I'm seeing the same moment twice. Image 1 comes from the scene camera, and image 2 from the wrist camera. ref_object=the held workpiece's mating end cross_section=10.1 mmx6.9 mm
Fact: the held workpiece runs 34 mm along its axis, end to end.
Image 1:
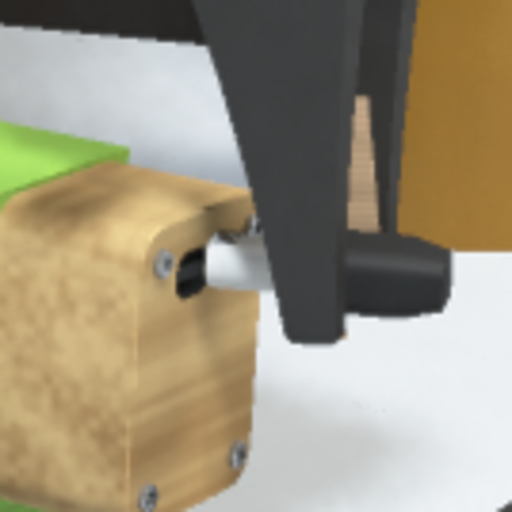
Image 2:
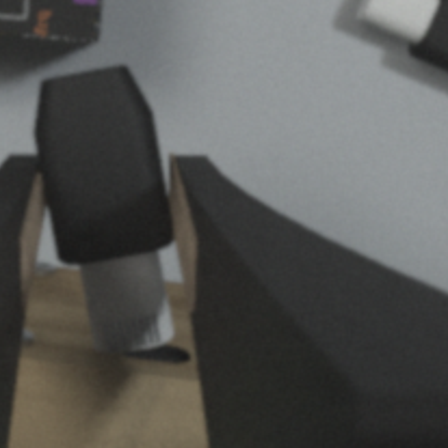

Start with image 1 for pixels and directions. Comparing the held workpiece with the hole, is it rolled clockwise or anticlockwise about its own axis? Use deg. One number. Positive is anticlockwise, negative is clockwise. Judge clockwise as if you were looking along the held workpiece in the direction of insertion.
2

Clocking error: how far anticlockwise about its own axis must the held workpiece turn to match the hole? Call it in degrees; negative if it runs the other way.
-2

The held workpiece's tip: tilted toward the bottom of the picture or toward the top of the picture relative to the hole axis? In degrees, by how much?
Down, 7°

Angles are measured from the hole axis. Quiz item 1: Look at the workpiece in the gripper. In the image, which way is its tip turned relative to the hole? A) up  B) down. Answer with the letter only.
B

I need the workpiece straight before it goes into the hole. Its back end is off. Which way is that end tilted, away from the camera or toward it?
Away from the camera.

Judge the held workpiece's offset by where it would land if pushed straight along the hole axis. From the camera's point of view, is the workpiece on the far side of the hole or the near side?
The far side

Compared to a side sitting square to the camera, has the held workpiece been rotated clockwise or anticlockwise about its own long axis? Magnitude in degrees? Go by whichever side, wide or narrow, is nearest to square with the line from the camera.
Anticlockwise, 17°

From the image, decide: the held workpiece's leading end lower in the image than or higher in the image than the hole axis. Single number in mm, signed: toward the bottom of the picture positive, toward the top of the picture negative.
-2.5

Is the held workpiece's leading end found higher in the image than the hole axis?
Yes
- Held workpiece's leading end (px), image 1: (211, 258)
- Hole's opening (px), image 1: (193, 272)
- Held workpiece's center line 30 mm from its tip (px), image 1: (417, 278)
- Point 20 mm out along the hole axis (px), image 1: (315, 299)
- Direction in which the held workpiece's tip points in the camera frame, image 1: [-0.96, -0.06, 0.27]
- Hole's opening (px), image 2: (151, 351)
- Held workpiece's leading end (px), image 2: (134, 341)
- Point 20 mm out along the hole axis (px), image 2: (171, 197)
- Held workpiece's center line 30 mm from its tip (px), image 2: (90, 107)
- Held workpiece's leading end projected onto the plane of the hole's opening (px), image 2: (132, 353)
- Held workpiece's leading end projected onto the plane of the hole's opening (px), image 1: (201, 256)
